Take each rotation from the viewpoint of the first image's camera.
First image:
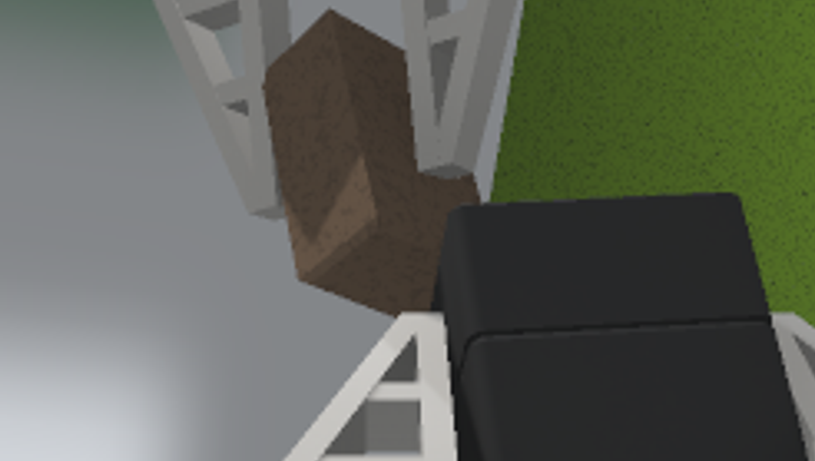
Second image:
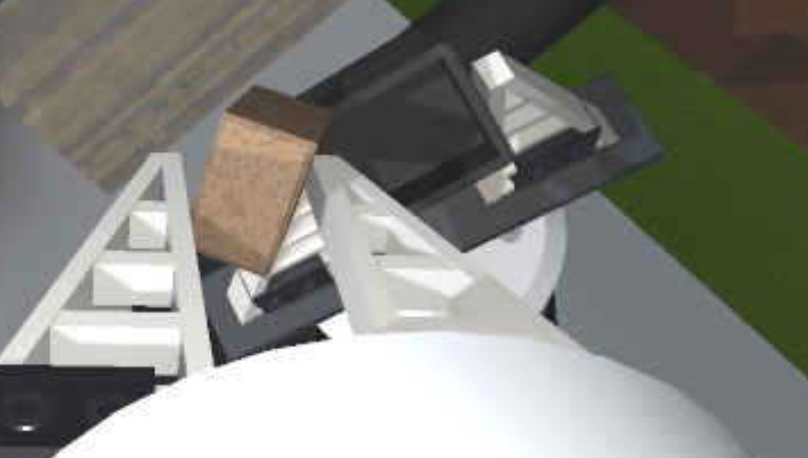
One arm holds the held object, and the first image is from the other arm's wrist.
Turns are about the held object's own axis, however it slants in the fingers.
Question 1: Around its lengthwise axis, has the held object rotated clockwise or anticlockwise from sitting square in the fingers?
anticlockwise
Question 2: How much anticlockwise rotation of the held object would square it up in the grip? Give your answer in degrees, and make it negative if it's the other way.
-16
